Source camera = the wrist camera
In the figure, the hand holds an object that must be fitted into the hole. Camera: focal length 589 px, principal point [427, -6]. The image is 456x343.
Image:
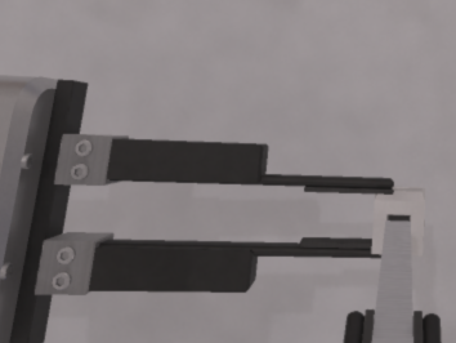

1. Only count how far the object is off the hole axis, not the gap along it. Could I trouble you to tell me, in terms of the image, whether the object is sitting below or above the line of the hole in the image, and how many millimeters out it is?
Above, 1.9 mm
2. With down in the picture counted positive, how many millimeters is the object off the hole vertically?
-1.9 mm
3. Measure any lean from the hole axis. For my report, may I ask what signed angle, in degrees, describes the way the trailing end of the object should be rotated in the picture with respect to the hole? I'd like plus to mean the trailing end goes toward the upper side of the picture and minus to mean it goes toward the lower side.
+10°
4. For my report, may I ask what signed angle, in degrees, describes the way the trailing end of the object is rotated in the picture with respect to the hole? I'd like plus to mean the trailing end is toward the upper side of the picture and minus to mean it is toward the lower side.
-10°
